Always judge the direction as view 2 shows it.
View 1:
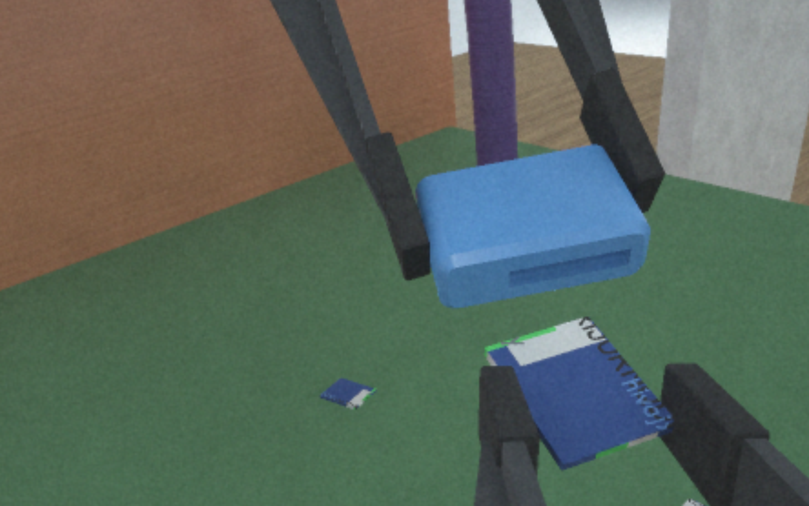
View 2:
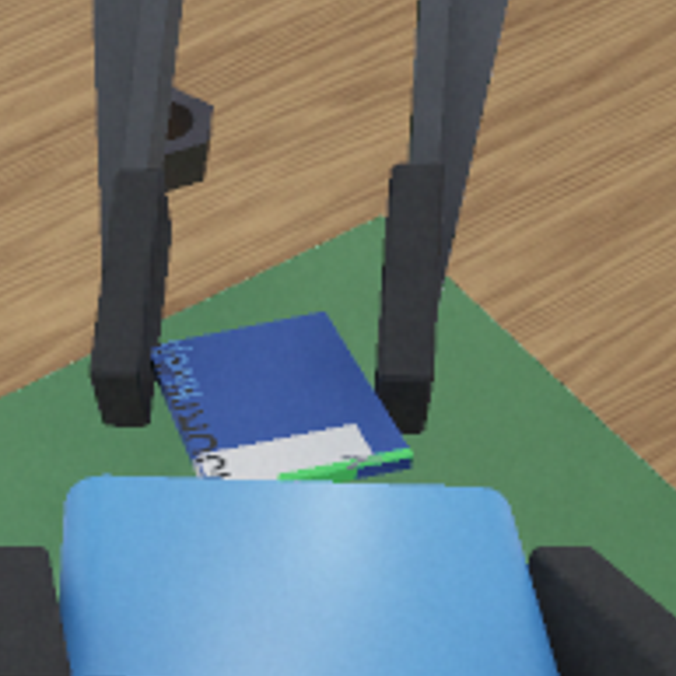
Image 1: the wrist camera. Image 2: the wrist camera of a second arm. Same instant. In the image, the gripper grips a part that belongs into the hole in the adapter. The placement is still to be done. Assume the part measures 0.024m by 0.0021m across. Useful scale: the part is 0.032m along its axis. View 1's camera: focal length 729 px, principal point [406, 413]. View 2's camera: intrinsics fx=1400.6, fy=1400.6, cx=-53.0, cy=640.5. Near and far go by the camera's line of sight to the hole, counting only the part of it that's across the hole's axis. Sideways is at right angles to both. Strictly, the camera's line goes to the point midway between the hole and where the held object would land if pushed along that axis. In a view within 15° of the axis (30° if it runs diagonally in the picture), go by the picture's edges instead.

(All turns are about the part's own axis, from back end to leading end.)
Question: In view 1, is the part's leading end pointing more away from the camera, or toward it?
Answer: away
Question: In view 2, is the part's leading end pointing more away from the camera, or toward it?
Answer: toward
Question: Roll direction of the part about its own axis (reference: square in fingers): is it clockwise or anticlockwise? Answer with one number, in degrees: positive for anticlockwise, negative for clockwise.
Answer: -0.4
